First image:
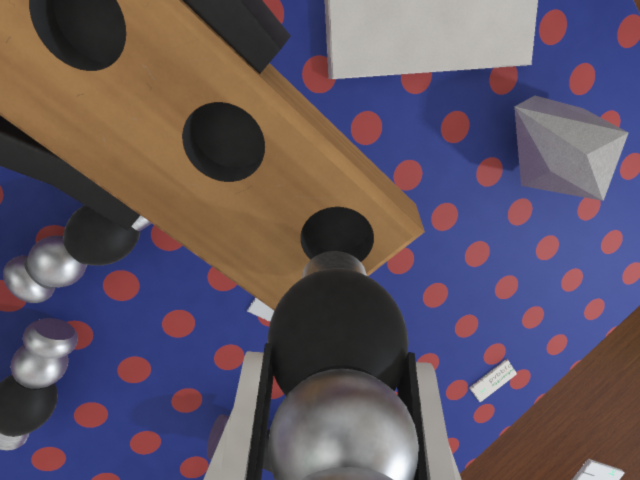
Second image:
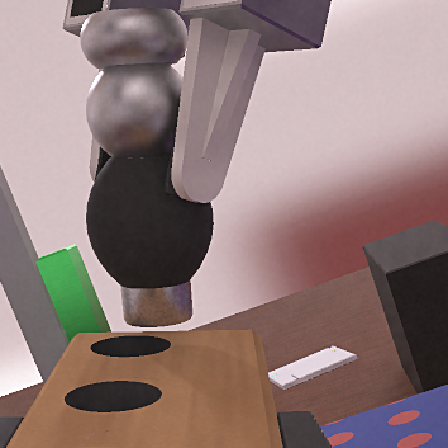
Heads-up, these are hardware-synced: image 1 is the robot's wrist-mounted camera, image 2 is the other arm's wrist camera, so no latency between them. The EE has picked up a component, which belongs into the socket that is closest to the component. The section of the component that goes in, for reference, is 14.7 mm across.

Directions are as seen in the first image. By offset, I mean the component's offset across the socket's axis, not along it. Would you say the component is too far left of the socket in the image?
Yes

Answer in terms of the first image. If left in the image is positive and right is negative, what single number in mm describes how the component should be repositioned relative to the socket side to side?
-0.7 mm

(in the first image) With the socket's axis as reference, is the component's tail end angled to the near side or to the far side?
Near side

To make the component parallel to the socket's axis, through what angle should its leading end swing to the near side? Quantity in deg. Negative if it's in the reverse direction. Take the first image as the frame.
2

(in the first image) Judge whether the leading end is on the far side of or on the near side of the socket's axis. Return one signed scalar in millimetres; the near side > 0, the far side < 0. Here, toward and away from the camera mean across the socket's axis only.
-7.3

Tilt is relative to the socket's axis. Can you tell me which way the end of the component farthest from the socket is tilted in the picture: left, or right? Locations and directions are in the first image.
Right

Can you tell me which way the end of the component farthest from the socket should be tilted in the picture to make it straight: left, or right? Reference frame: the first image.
Left
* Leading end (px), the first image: [333, 277]
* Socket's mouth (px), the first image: [337, 239]
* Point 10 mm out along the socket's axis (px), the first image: [337, 264]
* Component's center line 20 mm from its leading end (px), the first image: [337, 337]
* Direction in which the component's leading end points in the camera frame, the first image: [0.00, -0.50, 0.87]
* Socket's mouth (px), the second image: [130, 345]
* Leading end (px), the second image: [158, 319]
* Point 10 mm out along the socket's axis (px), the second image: [128, 298]
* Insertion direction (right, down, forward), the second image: [0.01, 0.96, 0.29]
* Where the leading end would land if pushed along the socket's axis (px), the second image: [159, 339]
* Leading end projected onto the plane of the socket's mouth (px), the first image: [334, 265]

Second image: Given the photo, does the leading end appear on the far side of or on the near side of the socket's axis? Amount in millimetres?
4.1 mm to the far side

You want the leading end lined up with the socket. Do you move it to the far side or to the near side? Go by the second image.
Near side
